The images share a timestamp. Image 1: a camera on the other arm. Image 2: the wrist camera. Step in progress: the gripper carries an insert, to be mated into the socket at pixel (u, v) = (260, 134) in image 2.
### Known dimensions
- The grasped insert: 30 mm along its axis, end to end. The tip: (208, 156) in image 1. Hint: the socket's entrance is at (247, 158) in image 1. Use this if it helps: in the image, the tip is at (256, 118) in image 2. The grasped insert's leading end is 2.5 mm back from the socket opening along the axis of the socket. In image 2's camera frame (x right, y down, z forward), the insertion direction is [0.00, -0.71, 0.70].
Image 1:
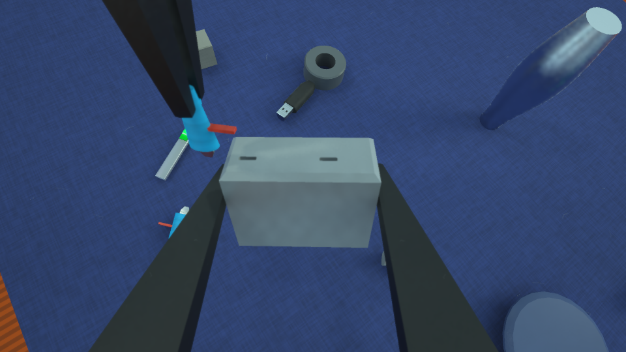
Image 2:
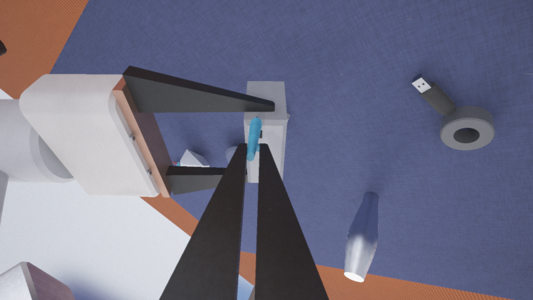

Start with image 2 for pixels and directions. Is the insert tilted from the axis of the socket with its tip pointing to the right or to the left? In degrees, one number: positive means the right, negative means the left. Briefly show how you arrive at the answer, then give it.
Tip at (256, 118)
30 mm back along its center line: (250, 156)
If it were straight, that would be at (255, 156)
The difference has a component of 4.5 px to the left
At about 2.03 px/mm, that's 4.5 / 2.03 = 2.2 mm
Its rear end leans asin(2.2 / 30) = 4° that way, so its tip points to the right
Answer: +4
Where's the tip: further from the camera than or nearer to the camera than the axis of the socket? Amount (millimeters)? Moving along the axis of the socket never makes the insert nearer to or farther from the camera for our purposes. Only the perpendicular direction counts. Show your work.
Image 2: tip at (256, 118), socket at (260, 134)
Image 1: tip at (208, 156), socket at (247, 158)
Let g be the gap along the axis, d the offset away from image 2's camera, and s the offset to the right in image 2
s ≈ -2.6 mm
In image 2 it looks -8.8 mm out along the axis: 0.67 g + 0.74 d + 0.01 s = -8.8
In image 1 it looks 3.4 mm out along the axis: 0.76 g - 0.22 d + 0.61 s = 3.4
Solving: g = 2.5 mm, d = -14.1 mm
Answer: 14.1 mm nearer
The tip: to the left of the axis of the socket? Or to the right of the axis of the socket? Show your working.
Tip at (256, 118), socket at (260, 134)
Gap along the axis ≈ 2.5 mm
Pushed straight in, it lands at (256, 116)
Its miss has a component of 4.3 px to the left
Scale that way ≈ 1.67 px/mm
Offset = 4.3 / 1.67 = 2.6 mm
Answer: left
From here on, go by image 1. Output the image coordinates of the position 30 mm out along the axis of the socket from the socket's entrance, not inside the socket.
(233, 88)
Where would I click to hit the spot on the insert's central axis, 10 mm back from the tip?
(201, 136)
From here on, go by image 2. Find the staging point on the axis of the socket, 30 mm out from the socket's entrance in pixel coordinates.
(259, 171)
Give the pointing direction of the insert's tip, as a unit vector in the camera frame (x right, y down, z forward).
[0.08, -0.71, 0.70]
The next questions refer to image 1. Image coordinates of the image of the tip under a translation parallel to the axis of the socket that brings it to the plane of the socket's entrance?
(210, 161)
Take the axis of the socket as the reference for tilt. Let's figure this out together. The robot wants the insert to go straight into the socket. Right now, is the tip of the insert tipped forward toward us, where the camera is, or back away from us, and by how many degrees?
Back away from us, 4 degrees.
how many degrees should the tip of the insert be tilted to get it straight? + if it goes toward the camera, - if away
+4°
